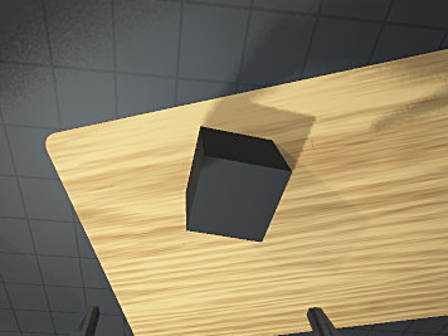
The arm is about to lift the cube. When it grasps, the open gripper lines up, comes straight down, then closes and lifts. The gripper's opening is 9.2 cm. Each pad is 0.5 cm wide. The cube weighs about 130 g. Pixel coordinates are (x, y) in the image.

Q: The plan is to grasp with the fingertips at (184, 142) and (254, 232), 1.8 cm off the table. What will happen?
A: It slips out as the fingers close.
